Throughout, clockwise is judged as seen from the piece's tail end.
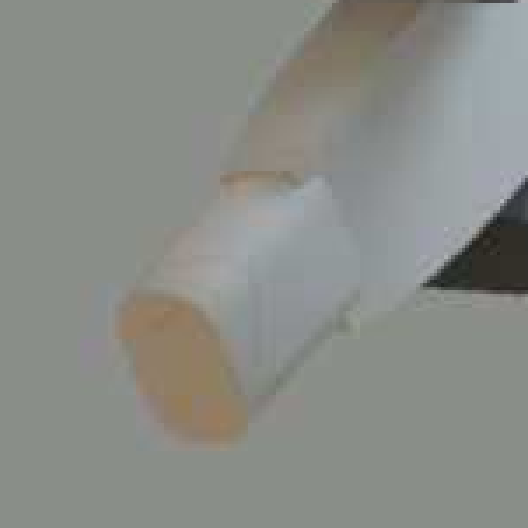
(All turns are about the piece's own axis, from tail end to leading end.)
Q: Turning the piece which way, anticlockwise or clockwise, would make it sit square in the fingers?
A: anticlockwise
